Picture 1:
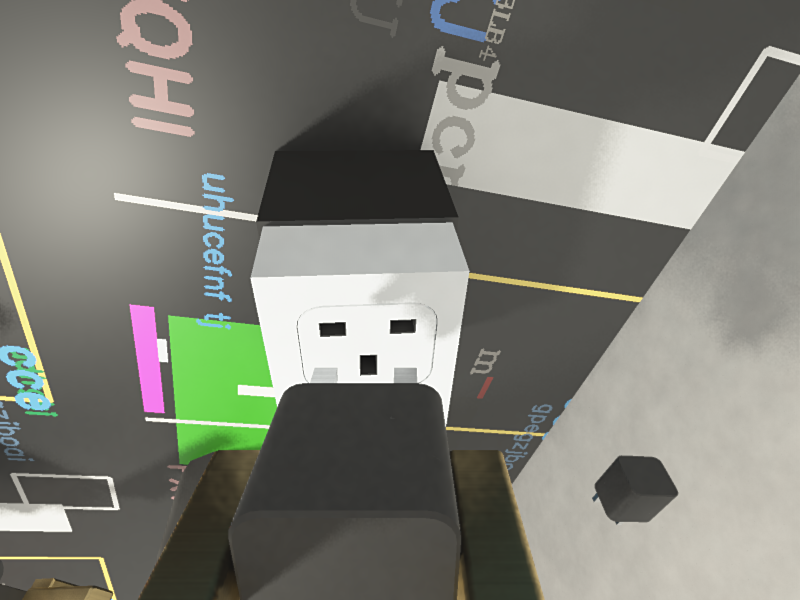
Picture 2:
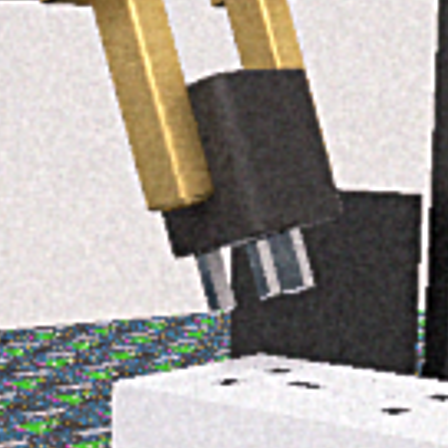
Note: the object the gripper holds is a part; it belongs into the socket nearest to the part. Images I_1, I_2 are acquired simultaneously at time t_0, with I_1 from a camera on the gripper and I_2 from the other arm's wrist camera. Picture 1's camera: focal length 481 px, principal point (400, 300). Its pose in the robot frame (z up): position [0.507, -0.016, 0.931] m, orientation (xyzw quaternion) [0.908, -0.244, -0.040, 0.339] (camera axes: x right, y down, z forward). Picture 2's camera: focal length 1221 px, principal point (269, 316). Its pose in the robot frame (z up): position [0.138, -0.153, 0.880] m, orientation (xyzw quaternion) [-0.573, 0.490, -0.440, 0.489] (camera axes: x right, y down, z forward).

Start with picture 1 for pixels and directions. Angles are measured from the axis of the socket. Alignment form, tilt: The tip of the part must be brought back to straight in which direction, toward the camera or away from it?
The tip must be brought back 17° toward the camera.
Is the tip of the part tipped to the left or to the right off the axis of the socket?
Right
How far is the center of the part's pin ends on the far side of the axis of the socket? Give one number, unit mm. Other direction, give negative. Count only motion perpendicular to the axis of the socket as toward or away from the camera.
-2.0
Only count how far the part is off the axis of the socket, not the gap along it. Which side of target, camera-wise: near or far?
Near.
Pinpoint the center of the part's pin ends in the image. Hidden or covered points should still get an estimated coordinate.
(366, 401)
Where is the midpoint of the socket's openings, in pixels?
(368, 349)
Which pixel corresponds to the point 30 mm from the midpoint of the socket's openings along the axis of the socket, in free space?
(373, 426)
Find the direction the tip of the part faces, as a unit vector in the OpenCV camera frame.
[0.00, -0.39, 0.92]
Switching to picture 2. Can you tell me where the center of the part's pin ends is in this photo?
(275, 296)
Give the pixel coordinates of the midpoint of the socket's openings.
(282, 381)
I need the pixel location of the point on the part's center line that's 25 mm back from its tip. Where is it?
(250, 203)
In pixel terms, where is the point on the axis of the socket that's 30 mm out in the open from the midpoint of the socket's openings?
(285, 268)
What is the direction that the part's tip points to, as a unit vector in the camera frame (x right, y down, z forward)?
[0.26, 0.96, 0.04]
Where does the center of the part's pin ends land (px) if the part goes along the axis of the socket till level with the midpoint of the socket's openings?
(273, 380)
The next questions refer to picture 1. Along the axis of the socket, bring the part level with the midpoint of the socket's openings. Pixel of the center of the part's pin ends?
(364, 345)
